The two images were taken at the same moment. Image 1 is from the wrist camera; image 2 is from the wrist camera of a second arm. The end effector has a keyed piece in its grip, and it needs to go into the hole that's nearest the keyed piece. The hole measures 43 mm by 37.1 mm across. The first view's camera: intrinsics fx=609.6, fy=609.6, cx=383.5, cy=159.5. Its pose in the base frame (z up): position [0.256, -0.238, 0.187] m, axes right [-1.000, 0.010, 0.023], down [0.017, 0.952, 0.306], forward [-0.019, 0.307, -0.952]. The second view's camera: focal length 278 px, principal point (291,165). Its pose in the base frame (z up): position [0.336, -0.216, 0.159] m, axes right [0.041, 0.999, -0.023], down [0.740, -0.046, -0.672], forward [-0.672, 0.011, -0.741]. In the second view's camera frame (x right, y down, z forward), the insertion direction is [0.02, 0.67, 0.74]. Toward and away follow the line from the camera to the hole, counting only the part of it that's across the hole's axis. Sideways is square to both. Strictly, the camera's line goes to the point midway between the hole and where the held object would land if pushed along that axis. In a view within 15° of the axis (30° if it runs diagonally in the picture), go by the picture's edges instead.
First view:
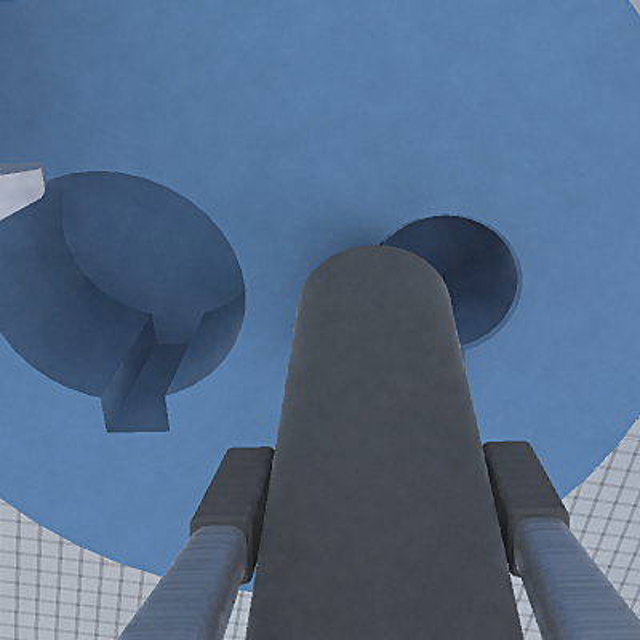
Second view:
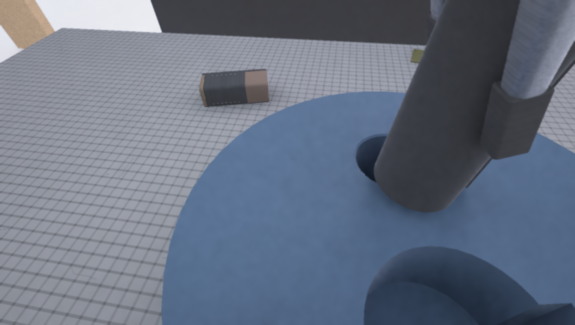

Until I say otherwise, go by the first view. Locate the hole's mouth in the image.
(443,286)

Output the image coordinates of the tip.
(374,310)

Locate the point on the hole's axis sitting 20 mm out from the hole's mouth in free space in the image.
(454,333)

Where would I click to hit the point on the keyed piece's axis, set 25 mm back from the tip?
(376,387)

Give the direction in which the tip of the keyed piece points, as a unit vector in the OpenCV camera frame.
[-0.03, -0.40, 0.92]

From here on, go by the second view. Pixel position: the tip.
(413,178)

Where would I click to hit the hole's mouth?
(392,158)

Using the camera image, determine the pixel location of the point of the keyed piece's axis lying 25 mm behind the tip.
(438,138)

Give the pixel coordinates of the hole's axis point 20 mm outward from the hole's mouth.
(402,128)

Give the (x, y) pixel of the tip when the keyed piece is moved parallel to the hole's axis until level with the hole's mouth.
(411,184)

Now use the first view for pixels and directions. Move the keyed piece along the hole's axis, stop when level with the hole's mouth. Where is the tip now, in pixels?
(374,302)

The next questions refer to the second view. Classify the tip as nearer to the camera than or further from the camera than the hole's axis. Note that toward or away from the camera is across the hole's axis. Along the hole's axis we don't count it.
Nearer

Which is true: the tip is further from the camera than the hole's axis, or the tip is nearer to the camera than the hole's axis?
Nearer

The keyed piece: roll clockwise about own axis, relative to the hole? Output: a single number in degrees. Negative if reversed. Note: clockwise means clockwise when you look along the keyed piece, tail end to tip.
0

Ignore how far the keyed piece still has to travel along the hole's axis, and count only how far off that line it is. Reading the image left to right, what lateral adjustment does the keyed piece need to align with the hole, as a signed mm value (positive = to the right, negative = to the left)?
-12.5 mm

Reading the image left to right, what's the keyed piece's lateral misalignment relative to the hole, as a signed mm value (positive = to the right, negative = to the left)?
+12.5 mm

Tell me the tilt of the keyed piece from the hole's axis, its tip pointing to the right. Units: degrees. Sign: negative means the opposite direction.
-4

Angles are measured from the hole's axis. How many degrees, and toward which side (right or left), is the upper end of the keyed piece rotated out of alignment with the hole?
4° to the right

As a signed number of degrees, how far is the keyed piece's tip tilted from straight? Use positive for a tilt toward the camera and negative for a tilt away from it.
+3°

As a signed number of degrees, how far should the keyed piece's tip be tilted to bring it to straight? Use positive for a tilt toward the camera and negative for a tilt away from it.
-3°

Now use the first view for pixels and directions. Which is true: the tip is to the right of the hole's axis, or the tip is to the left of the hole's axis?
Left

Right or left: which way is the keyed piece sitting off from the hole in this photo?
left
